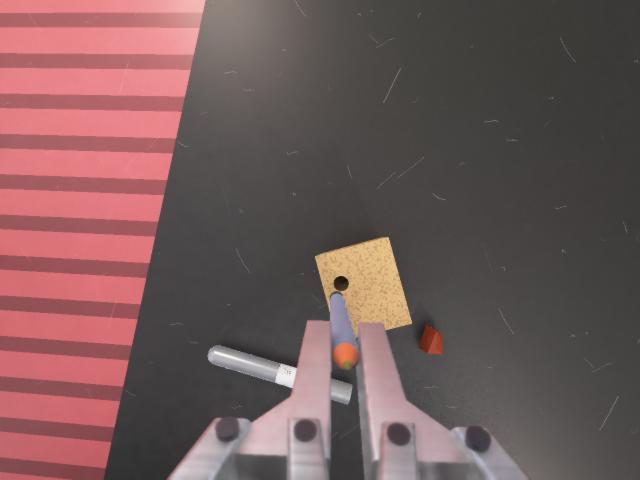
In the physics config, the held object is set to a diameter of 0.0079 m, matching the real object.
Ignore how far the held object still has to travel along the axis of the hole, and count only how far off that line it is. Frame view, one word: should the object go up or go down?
up
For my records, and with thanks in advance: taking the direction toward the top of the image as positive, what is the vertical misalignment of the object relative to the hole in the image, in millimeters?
-7.8 mm
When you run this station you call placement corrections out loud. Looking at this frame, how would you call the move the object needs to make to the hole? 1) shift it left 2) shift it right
2
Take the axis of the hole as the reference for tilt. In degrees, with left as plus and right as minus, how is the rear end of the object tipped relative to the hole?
-3°
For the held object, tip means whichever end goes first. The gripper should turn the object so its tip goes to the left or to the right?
So the tip goes to the right.
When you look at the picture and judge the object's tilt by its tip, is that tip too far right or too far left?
The tip is too far left.
